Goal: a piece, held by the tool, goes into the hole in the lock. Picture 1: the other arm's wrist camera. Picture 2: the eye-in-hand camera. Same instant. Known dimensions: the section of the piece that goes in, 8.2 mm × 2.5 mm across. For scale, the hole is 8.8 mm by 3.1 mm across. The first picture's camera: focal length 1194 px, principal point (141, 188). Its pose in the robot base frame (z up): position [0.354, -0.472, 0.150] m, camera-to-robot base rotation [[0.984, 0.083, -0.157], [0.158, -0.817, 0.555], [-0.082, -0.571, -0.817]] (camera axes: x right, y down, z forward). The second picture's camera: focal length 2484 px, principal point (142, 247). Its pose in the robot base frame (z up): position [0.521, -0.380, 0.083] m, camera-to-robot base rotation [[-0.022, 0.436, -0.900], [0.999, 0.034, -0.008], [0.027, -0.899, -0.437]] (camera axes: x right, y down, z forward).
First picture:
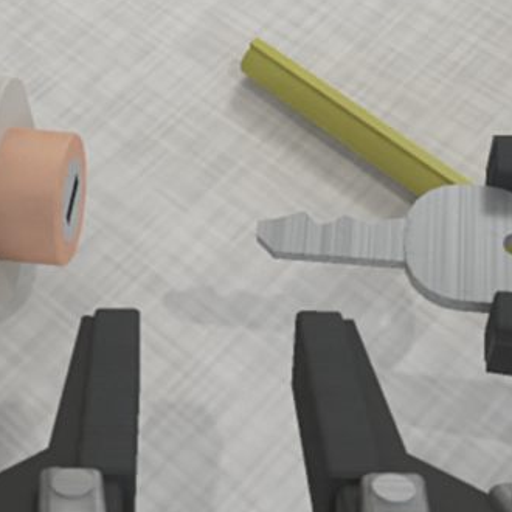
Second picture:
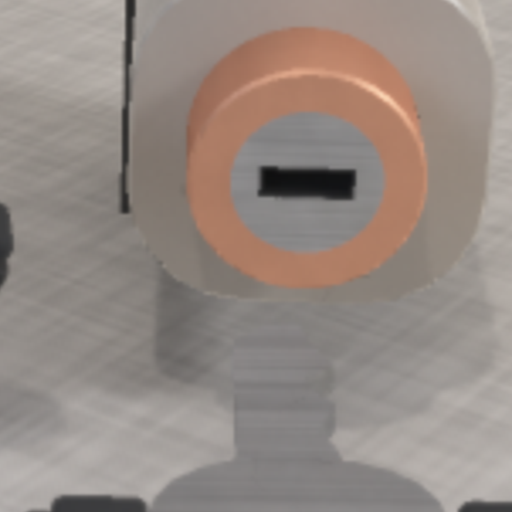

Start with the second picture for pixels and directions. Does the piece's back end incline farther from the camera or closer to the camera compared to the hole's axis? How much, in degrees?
Closer, 1°

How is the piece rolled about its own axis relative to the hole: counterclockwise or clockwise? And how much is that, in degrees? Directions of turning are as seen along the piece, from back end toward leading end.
Counterclockwise, 1°

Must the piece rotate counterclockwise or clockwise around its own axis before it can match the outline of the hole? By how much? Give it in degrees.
Clockwise, 1°

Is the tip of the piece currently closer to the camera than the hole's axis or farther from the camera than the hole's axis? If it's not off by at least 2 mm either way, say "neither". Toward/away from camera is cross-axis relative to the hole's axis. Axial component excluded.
neither

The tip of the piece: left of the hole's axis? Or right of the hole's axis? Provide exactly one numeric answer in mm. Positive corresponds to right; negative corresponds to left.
-3
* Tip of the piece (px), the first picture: (257, 231)
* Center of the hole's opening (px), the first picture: (72, 199)
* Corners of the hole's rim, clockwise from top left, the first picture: (76, 172), (78, 183), (68, 227), (65, 216)
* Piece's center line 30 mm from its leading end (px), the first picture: (451, 245)
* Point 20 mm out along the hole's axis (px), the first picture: (192, 209)
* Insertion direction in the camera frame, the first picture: [-0.98, -0.08, 0.16]
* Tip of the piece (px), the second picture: (283, 337)
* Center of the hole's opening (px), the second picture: (307, 183)
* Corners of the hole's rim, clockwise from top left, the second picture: (259, 166), (356, 169), (354, 200), (258, 196)
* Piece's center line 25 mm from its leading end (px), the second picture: (294, 493)
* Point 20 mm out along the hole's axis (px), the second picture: (316, 280)
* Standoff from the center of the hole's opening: 31 mm
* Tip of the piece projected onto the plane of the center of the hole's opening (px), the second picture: (273, 180)
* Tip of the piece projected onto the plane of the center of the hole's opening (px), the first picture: (68, 214)
